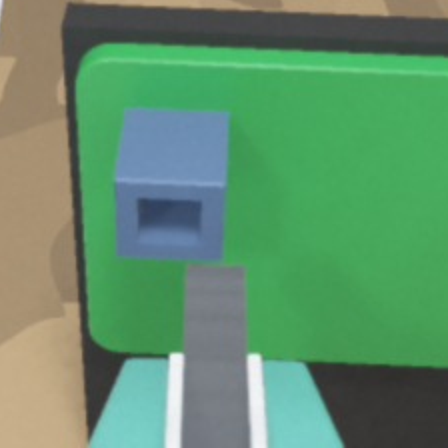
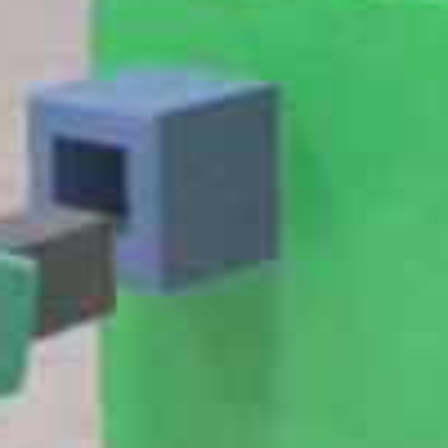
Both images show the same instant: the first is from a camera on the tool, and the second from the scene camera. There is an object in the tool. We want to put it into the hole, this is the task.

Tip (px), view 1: (214, 283)
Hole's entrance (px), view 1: (169, 222)
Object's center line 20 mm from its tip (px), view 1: (214, 411)
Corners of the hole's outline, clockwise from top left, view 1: (137, 198), (201, 200), (200, 246), (138, 243)
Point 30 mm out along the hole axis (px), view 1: (151, 403)
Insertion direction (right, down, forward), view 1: [0.03, -0.53, 0.85]
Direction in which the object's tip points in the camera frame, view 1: [0.00, -0.54, 0.84]
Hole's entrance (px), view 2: (90, 192)
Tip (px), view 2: (80, 256)
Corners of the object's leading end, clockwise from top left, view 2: (42, 202), (114, 215), (118, 310), (46, 296)
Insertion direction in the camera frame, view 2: [0.62, -0.11, 0.78]
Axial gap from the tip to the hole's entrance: 0.85 cm
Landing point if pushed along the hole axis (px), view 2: (149, 235)
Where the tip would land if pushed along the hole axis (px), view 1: (216, 238)

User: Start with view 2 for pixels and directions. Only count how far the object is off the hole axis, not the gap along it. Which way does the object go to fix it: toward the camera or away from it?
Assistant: Away from the camera, 5.7 mm.

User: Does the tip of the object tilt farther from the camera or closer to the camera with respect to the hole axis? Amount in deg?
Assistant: Farther, 2 degrees
